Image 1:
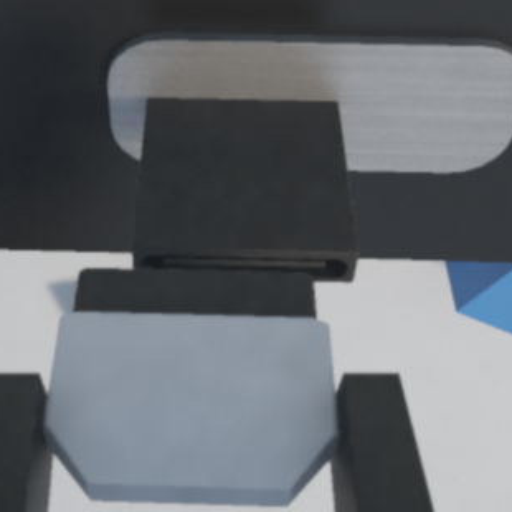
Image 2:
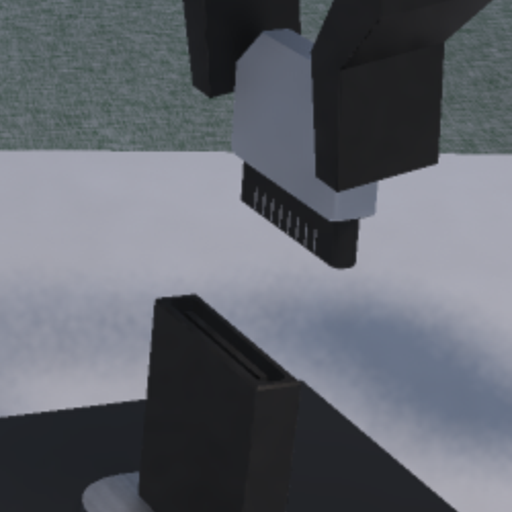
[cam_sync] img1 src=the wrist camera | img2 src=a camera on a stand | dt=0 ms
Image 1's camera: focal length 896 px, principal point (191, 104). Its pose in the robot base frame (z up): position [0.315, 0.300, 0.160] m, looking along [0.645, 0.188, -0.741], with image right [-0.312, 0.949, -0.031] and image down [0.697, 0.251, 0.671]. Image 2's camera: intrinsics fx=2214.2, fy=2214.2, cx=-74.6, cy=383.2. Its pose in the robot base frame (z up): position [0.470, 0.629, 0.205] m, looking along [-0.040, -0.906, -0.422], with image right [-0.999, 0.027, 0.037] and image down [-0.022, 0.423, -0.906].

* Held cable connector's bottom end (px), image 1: (195, 278)
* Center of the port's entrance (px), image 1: (244, 266)
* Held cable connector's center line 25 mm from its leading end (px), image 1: (189, 472)
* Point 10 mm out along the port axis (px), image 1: (245, 324)
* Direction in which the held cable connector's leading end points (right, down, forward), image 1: [0.03, -0.70, 0.72]
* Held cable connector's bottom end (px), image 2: (296, 231)
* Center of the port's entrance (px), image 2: (225, 338)
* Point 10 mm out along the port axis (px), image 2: (231, 273)
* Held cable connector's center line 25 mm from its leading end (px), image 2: (309, 67)
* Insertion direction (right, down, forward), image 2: [-0.04, 0.91, 0.42]
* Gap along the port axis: 12 mm
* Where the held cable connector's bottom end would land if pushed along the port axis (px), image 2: (287, 310)
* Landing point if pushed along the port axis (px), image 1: (198, 204)
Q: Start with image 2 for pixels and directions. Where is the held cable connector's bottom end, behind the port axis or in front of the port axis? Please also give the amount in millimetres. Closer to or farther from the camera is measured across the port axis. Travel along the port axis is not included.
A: Behind, 13 mm
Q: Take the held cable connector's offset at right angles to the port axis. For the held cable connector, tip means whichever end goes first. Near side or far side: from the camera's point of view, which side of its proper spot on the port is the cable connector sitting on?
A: Far side
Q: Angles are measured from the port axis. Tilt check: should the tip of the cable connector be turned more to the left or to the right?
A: left
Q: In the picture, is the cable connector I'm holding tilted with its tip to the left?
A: No
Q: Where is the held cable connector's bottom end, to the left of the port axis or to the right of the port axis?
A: Right
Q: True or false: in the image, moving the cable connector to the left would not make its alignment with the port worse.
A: True
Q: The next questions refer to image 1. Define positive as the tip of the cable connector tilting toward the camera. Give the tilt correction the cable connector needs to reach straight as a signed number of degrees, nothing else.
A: -2
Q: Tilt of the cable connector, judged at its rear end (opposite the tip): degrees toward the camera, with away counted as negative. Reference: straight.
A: -2°
